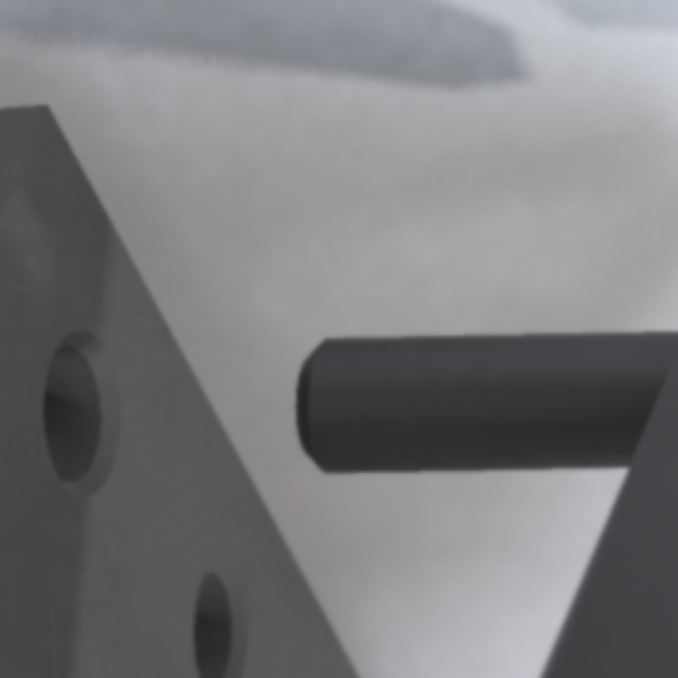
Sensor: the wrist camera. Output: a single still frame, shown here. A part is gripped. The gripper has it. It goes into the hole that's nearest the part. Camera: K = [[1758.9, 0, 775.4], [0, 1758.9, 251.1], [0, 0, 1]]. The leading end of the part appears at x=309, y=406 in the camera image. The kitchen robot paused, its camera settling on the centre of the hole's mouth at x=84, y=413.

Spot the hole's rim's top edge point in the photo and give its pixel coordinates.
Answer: x=81, y=344
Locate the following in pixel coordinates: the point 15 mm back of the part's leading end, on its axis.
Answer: x=516, y=402
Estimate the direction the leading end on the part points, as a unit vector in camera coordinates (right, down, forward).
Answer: [-1.00, 0.02, 0.02]
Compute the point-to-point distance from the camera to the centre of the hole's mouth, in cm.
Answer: 14.0 cm
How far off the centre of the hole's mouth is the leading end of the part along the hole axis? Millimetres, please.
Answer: 17.4 mm
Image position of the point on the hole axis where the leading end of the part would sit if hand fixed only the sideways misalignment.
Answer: x=314, y=398
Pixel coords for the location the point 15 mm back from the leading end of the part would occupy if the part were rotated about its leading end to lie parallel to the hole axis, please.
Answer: x=514, y=392
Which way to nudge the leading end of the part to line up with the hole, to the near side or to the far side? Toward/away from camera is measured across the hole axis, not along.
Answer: Far side
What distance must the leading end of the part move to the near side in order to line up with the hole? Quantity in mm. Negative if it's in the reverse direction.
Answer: -1.1
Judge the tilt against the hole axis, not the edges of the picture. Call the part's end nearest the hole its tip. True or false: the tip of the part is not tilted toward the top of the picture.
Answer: False
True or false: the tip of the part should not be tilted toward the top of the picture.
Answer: True
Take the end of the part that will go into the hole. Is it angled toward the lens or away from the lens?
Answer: Toward the lens
